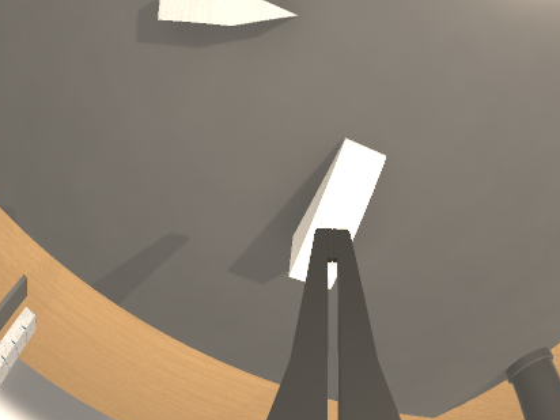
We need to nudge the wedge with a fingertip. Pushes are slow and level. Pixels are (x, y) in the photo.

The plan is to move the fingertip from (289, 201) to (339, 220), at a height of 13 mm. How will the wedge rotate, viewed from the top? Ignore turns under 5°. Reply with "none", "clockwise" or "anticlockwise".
clockwise
